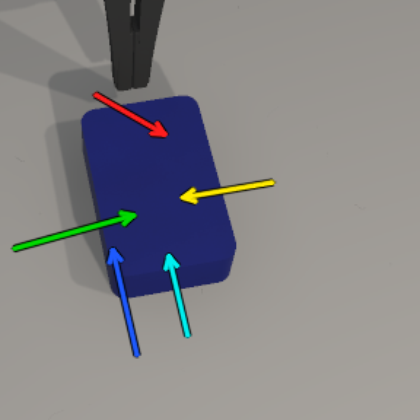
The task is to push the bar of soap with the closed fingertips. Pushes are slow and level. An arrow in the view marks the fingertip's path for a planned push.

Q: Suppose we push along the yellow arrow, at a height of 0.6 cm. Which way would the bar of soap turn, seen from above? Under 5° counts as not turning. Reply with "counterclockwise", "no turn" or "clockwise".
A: no turn
